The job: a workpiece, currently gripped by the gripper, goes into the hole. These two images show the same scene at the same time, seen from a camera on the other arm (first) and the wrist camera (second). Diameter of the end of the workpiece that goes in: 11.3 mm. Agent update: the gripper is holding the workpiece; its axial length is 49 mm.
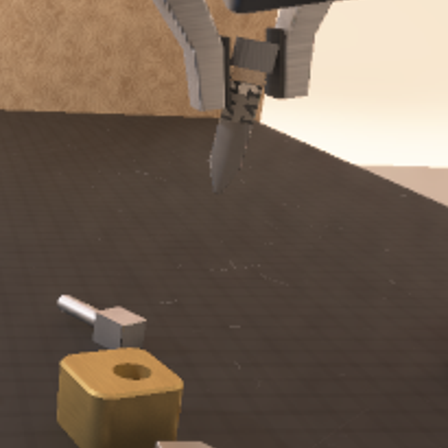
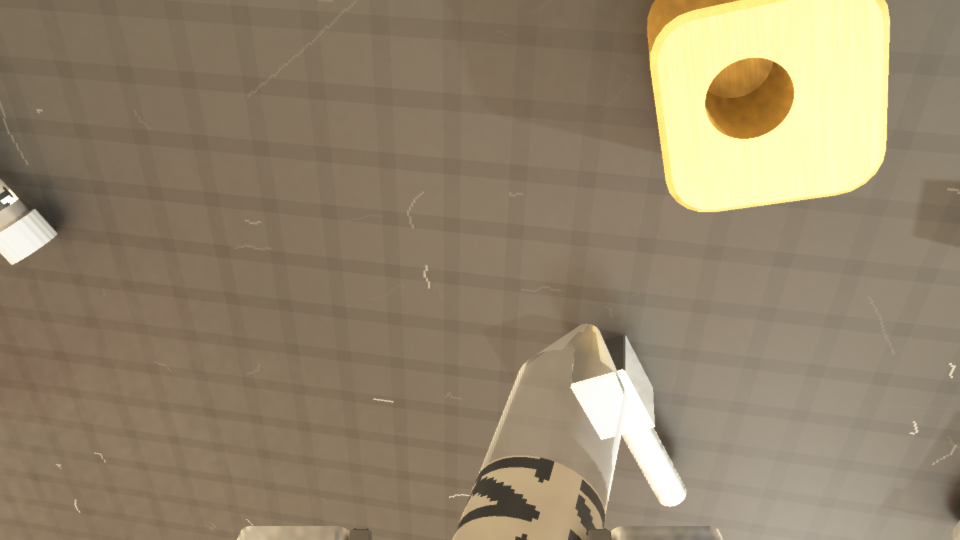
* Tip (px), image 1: (217, 192)
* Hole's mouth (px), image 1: (132, 371)
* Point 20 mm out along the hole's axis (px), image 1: (137, 321)
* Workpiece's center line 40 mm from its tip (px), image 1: (249, 71)
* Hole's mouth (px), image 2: (749, 99)
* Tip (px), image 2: (588, 333)
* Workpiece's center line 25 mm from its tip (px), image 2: (536, 511)
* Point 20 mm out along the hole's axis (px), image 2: (766, 144)
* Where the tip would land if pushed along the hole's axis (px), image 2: (603, 116)
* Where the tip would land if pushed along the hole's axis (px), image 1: (192, 365)
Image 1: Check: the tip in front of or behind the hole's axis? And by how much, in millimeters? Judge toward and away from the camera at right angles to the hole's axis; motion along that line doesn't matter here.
Behind, 12.2 mm
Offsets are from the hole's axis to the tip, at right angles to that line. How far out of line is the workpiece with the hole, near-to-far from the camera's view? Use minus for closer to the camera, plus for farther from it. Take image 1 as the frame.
+12.2 mm
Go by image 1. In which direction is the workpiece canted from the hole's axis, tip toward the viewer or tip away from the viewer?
Toward
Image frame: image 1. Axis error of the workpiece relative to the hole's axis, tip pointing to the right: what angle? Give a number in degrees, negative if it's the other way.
-7
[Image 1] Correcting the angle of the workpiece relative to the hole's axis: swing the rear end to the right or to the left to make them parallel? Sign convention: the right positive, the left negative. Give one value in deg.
-7
